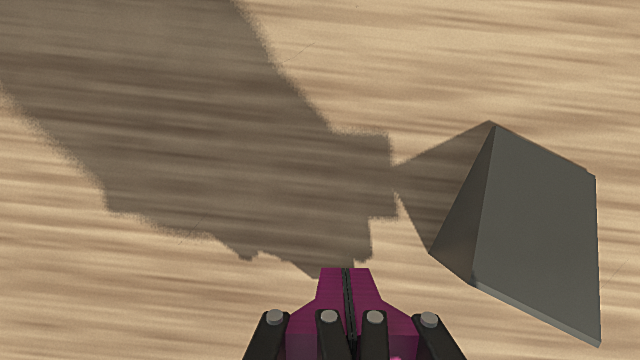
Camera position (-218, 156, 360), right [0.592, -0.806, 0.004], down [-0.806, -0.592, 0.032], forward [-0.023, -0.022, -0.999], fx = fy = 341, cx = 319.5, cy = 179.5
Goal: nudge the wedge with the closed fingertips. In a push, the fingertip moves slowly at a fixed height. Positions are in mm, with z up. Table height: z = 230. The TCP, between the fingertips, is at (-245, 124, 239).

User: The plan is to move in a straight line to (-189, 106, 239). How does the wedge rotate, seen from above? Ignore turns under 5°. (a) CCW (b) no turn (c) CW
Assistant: c
